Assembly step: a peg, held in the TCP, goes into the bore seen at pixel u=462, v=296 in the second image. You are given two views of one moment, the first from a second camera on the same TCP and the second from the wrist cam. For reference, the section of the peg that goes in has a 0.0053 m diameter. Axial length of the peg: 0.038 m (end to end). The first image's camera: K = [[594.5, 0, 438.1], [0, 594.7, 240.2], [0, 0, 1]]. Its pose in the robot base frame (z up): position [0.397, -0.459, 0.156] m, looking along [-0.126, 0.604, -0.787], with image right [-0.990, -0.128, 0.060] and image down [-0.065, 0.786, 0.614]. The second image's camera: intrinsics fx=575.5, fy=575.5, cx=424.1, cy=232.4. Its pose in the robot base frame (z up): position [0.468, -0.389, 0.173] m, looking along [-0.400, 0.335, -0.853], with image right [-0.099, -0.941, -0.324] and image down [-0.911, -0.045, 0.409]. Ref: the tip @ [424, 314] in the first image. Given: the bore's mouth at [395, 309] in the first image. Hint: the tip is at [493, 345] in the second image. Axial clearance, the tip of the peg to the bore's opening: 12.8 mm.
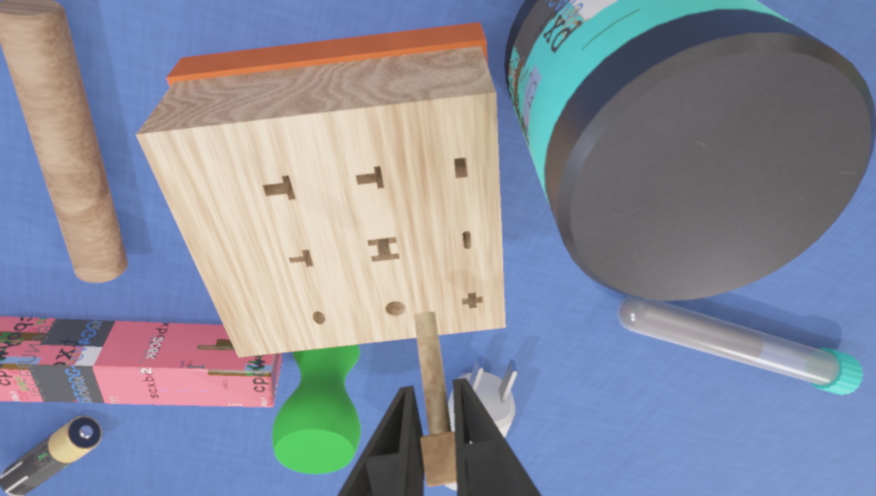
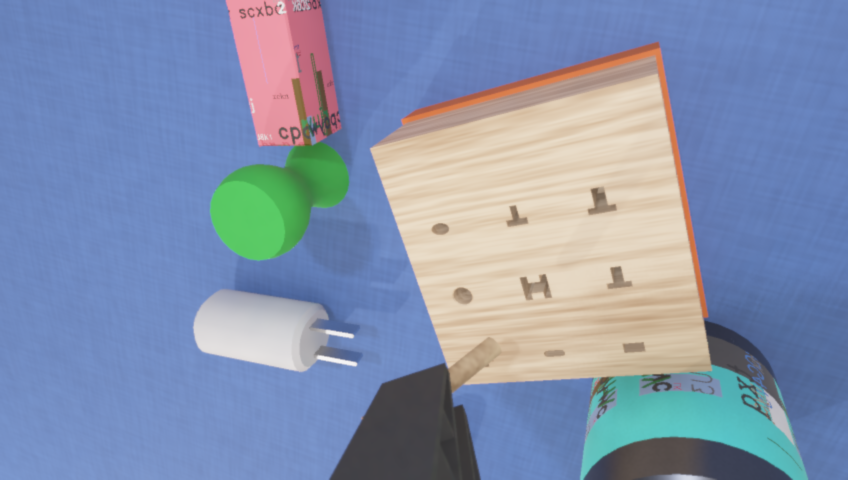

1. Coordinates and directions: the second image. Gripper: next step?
Swing the peg's back end 25° to the right and 23° toward the viewer, pivoting on its tip. Shift the peg 12.8 mm to the left and 0.9 mm toward the viewer. Then slide it straight in.
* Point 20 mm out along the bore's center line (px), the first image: [395, 367]
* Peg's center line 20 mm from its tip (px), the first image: [435, 398]
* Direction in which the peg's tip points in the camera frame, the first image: [-0.14, -0.94, 0.32]
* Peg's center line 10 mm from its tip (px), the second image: [466, 368]
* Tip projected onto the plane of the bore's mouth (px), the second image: [504, 319]
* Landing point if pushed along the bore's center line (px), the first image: [422, 279]

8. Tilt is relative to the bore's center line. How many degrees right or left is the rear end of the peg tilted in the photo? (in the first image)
5° right.
